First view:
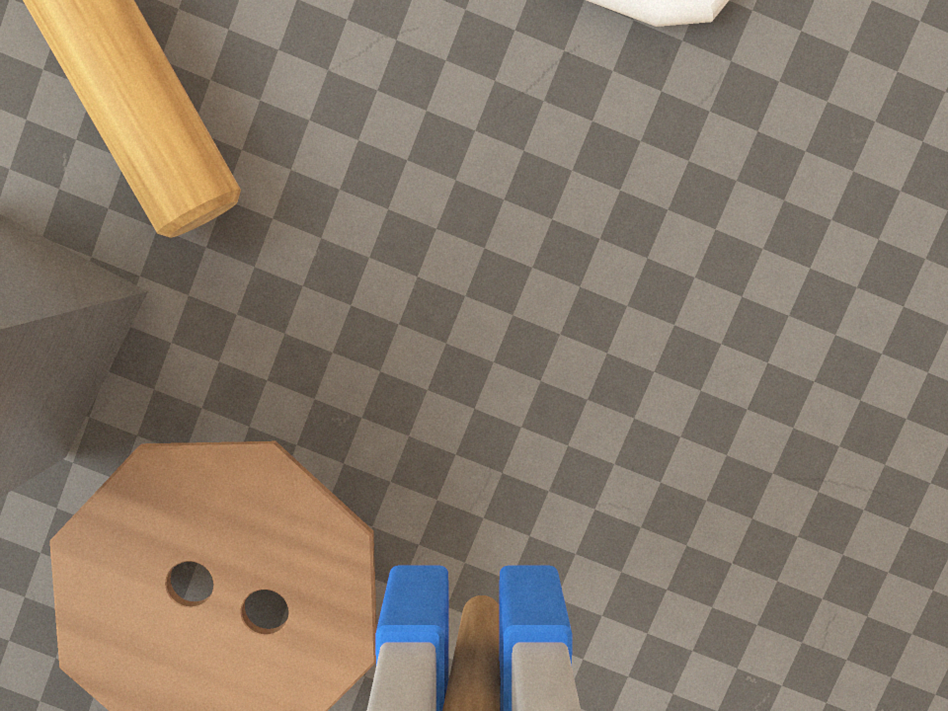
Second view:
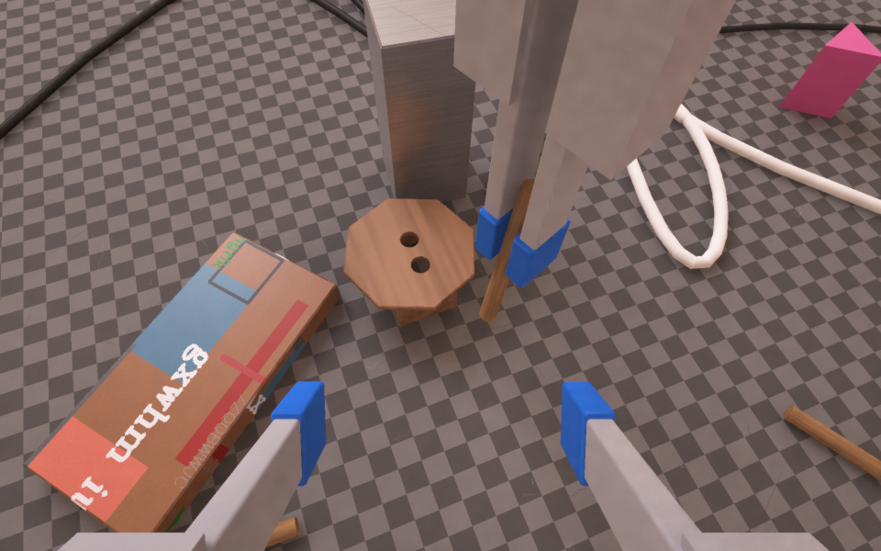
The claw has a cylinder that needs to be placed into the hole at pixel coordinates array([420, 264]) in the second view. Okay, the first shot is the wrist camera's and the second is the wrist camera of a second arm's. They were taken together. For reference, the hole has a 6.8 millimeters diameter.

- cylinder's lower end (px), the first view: (482, 615)
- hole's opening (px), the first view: (265, 612)
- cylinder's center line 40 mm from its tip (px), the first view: (473, 694)
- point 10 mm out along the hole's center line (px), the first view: (250, 640)
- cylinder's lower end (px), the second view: (487, 314)
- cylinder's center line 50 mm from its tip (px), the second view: (525, 205)
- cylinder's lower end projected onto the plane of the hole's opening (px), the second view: (486, 321)
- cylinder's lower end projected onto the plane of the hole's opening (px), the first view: (481, 601)
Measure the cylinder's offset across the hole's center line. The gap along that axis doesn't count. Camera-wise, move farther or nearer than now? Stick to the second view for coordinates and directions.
Farther
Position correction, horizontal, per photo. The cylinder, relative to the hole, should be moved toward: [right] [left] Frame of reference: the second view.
Left
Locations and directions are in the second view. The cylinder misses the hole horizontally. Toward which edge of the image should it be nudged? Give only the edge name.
left
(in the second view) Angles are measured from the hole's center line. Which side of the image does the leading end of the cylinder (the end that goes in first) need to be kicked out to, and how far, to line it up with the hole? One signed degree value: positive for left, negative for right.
-6°
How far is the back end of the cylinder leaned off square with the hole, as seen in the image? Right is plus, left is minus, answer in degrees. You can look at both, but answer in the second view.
6°
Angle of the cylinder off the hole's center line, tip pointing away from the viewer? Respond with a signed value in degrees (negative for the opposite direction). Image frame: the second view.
-9
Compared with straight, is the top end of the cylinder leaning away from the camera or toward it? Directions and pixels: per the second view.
Away
